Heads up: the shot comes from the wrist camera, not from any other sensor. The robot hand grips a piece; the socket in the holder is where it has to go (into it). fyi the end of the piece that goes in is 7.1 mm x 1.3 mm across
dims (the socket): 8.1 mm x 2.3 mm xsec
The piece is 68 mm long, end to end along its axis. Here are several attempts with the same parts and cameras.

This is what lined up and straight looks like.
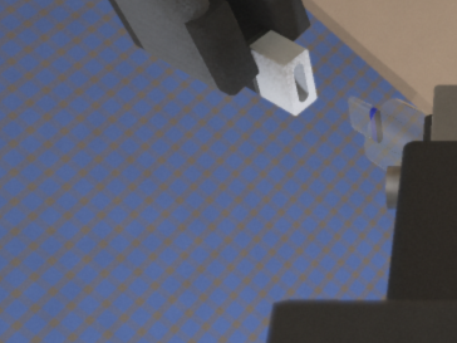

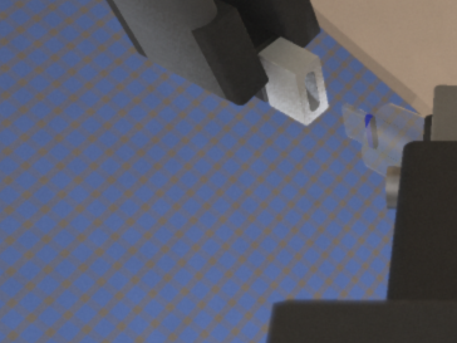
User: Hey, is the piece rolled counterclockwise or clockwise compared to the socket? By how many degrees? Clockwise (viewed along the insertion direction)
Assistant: 0°
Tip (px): (346, 119)
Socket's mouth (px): (312, 91)
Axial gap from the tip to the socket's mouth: 5.9 mm

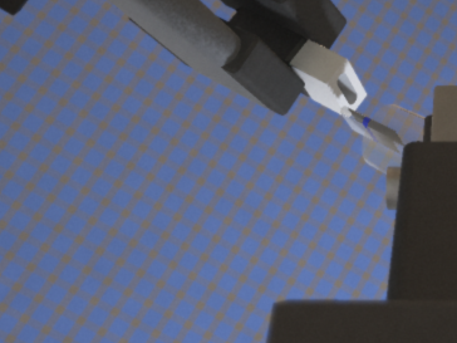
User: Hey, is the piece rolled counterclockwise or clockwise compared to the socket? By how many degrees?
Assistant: 3° counterclockwise
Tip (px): (348, 118)
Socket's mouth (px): (347, 89)
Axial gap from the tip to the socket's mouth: 3.7 mm

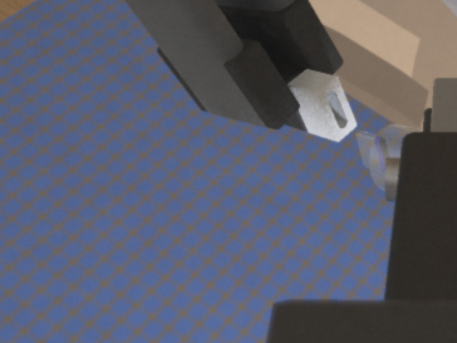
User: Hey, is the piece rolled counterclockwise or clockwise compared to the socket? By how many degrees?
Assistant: 7° clockwise
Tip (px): (362, 148)
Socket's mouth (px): (337, 109)
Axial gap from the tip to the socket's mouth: 13.0 mm
